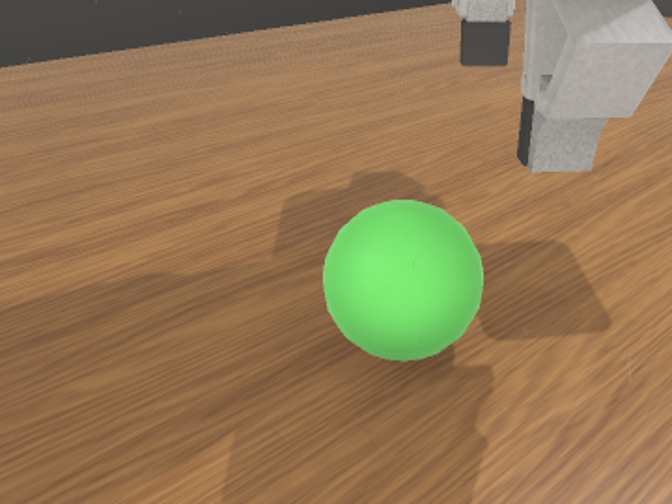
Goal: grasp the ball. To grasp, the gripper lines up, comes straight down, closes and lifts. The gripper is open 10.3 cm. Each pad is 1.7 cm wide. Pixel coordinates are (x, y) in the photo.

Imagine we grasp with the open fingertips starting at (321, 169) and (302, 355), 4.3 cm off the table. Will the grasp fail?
Yes.
